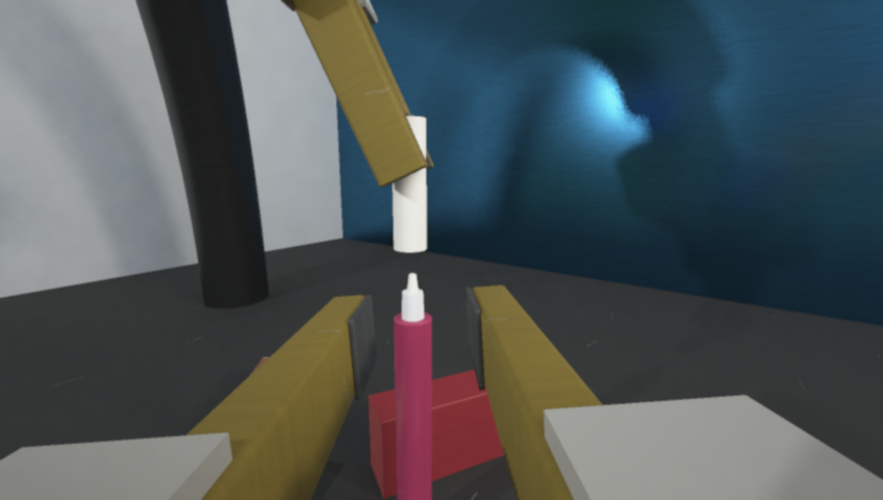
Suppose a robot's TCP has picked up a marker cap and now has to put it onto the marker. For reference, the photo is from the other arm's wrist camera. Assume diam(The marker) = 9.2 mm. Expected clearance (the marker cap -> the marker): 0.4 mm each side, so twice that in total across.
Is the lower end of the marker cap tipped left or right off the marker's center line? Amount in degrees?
0°
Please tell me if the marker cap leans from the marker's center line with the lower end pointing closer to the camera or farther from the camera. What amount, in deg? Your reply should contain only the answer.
0°
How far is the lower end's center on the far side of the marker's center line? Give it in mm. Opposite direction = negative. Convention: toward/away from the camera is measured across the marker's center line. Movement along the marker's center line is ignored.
+1
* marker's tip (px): (412, 274)
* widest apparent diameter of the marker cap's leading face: 32 px
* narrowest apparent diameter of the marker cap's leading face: 7 px
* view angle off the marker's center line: 74°
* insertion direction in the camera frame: [-0.01, 0.98, 0.21]
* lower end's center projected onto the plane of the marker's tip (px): (410, 273)
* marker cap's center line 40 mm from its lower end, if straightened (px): (409, 144)
